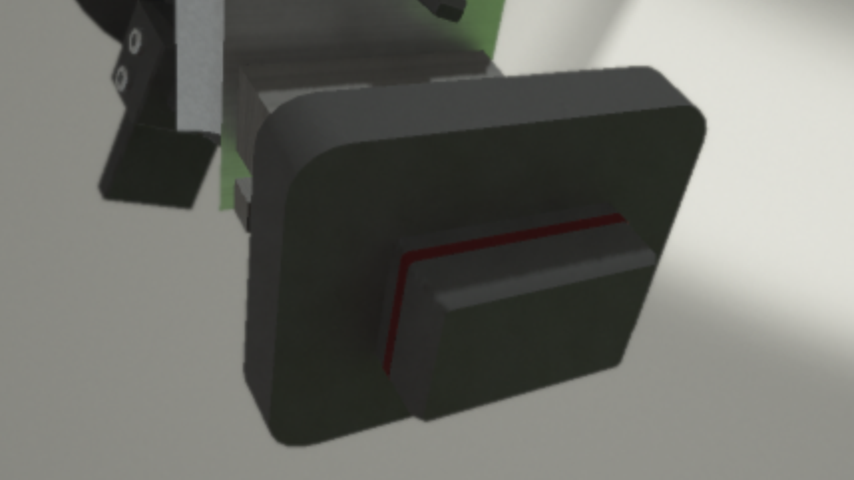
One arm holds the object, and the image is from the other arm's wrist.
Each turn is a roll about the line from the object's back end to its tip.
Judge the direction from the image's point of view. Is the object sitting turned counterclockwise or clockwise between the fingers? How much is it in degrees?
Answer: counterclockwise, 18°
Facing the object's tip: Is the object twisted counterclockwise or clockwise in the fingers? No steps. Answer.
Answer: counterclockwise
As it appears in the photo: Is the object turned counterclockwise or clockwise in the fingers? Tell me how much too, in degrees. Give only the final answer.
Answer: counterclockwise, 18°
